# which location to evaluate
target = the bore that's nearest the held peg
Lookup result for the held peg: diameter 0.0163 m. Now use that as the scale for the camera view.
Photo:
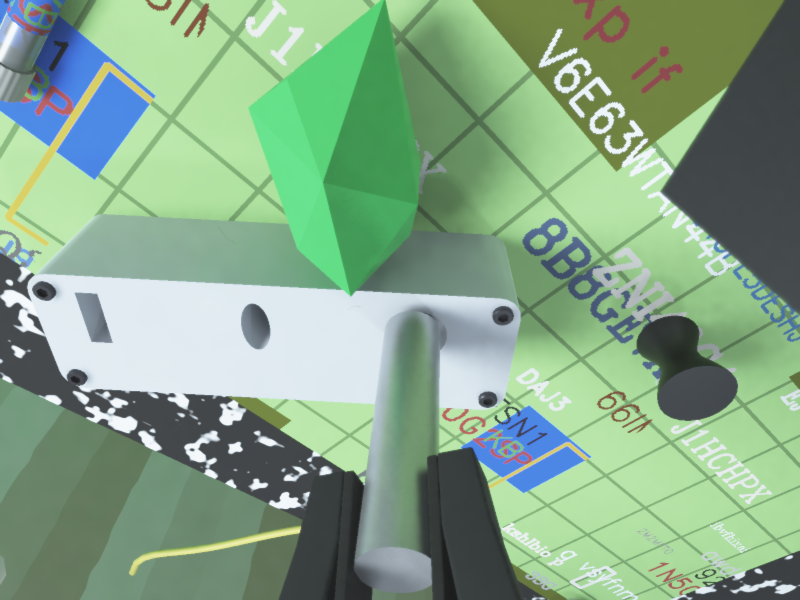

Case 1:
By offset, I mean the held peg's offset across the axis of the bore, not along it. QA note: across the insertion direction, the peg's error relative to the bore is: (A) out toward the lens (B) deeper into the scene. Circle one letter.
A

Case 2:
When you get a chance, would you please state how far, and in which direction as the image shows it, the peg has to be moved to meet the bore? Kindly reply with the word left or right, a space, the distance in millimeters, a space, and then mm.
right 1.6 mm
